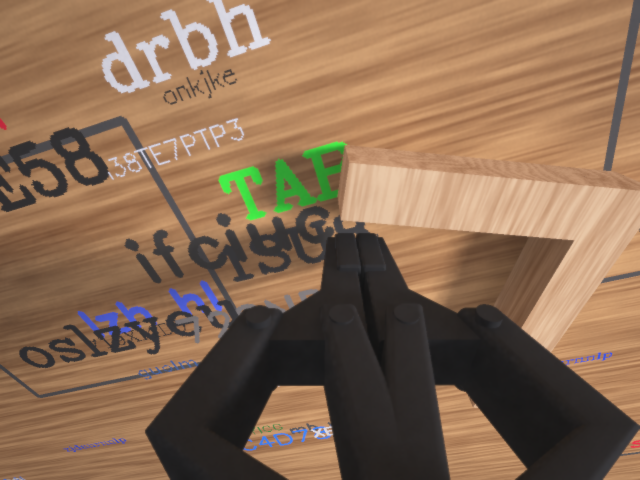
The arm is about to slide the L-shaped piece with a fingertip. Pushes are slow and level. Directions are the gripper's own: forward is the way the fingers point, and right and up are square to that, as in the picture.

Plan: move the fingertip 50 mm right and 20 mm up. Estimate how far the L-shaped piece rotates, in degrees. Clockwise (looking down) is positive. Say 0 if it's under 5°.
31

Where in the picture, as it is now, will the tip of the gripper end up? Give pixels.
(558, 190)

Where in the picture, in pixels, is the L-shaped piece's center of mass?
(507, 267)
